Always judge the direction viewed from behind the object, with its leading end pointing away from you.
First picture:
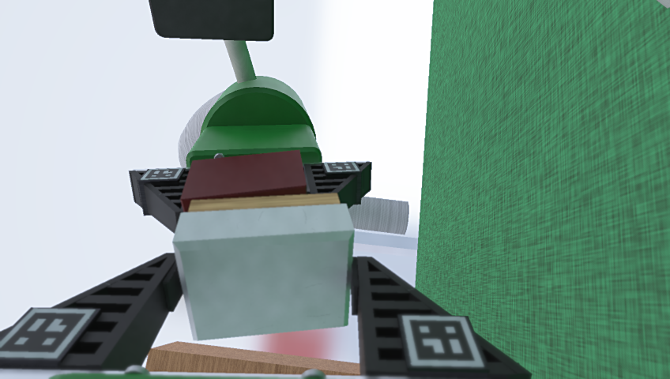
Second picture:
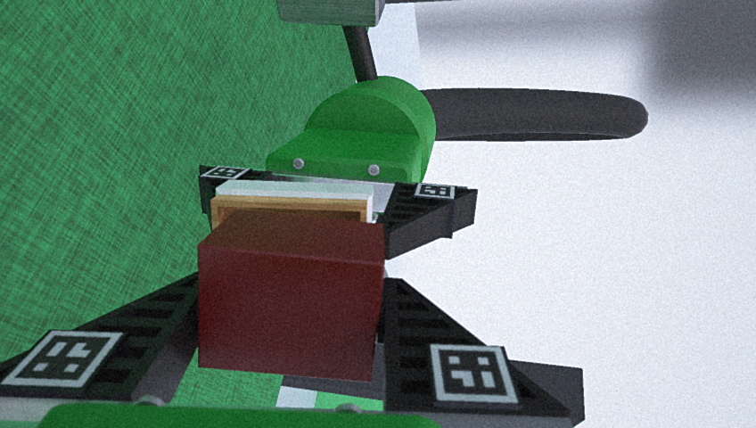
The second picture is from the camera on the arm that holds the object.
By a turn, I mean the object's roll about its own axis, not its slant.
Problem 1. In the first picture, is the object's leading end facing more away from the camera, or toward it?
Toward
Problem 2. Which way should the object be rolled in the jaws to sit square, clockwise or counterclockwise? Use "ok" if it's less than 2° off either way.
Counterclockwise
